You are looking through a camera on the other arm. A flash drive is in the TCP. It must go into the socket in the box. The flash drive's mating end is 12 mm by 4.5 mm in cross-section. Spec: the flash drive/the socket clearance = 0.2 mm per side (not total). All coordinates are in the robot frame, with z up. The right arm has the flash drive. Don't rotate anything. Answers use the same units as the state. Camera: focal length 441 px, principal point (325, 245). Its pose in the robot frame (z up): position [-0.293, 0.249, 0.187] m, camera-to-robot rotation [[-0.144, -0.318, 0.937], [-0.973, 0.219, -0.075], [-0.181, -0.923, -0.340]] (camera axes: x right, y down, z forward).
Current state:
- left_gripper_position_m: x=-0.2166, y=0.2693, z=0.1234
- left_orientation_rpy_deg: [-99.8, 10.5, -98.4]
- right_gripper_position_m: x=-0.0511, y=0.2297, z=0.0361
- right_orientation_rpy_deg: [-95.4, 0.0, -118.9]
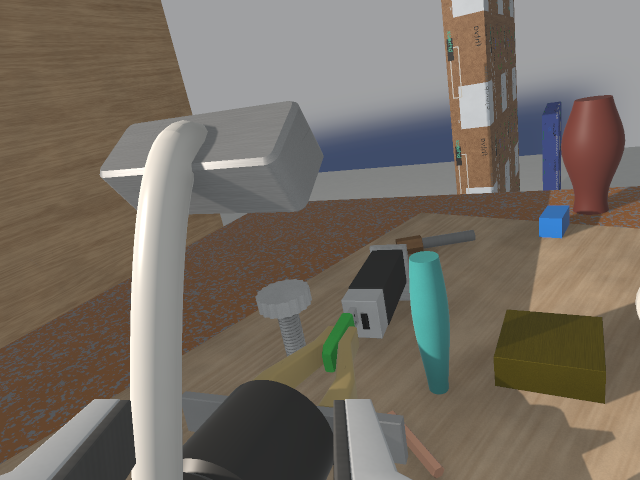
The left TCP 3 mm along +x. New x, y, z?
x=-0.2136, y=0.2693, z=0.1234
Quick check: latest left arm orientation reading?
[-99.8, 10.5, -98.4]
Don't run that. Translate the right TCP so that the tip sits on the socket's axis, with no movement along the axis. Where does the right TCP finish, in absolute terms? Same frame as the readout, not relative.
x=-0.0543, y=0.2238, z=0.0306
